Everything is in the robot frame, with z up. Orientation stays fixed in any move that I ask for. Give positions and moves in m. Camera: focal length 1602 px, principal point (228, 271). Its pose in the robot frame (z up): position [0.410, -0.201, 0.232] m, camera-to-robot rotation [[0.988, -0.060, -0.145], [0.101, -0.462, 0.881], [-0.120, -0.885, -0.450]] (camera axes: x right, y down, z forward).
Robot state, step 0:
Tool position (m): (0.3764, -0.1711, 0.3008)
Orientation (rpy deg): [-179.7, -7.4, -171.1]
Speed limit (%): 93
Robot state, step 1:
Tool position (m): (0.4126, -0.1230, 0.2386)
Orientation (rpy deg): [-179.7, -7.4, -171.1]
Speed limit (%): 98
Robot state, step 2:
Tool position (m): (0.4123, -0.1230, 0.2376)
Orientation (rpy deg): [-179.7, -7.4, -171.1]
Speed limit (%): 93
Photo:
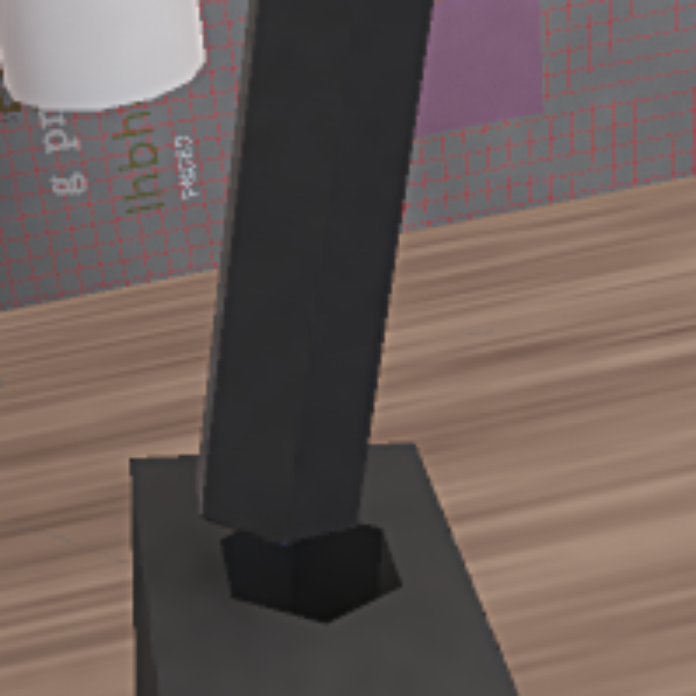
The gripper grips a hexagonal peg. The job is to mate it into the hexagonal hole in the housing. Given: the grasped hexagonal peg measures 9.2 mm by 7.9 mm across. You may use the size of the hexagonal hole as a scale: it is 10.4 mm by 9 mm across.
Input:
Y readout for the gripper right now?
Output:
-0.1230 m
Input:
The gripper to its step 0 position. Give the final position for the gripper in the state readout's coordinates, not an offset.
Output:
(0.3764, -0.1711, 0.3008)
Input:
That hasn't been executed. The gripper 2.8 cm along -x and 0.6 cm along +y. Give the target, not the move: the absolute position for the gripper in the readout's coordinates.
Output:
(0.3843, -0.1170, 0.2376)
